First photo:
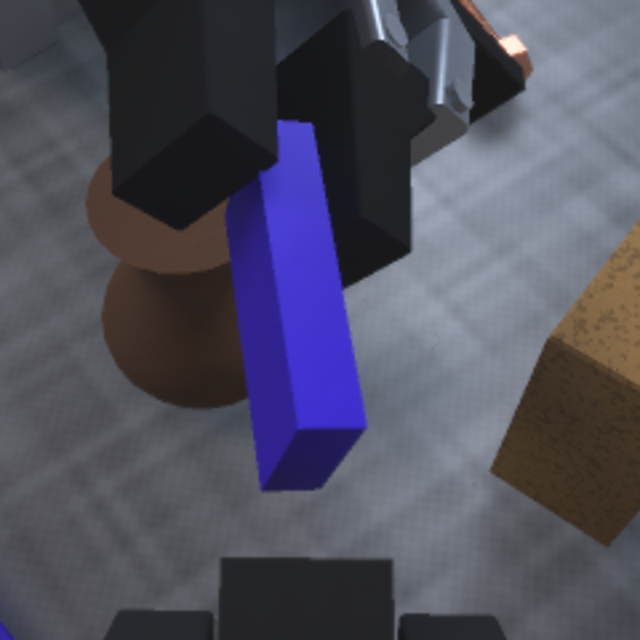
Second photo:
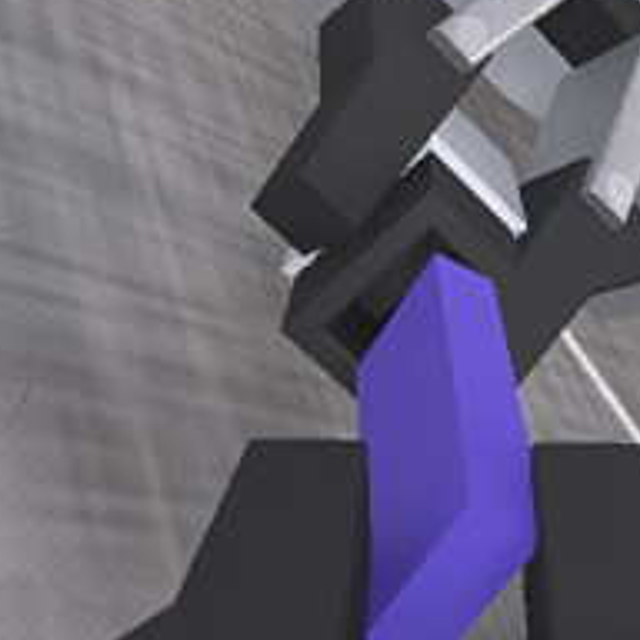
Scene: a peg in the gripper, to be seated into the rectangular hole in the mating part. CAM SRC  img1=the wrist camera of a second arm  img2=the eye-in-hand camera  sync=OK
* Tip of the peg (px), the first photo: (310, 462)
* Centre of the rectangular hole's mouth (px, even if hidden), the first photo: (306, 583)
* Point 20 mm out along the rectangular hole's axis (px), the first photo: (308, 404)
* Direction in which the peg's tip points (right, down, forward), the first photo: [0.14, 0.93, -0.35]
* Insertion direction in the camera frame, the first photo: [-0.02, 0.96, -0.29]
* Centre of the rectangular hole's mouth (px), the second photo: (400, 306)
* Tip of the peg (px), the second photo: (423, 325)
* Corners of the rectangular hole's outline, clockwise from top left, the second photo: (322, 331), (430, 233), (480, 281), (372, 376)
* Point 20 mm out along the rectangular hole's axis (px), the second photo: (397, 384)
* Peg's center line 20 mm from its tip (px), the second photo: (436, 444)
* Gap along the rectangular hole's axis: 12.0 mm
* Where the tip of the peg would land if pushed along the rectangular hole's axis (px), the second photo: (423, 283)
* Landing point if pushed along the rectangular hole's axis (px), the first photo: (309, 576)
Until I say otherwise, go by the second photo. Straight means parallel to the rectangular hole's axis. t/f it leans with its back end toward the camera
false
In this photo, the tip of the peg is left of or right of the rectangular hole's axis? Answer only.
Right
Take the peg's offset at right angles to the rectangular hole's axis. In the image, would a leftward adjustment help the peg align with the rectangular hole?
Yes
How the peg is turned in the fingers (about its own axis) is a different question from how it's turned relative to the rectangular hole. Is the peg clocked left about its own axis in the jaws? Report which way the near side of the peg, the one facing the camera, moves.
No
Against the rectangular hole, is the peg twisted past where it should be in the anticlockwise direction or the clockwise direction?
anticlockwise
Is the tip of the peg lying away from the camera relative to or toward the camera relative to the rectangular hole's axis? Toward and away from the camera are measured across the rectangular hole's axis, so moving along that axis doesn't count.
Toward
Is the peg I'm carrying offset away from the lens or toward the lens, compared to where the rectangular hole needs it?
It's offset toward the lens.
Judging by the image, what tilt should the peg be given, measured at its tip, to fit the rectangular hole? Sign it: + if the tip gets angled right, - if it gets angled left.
4°
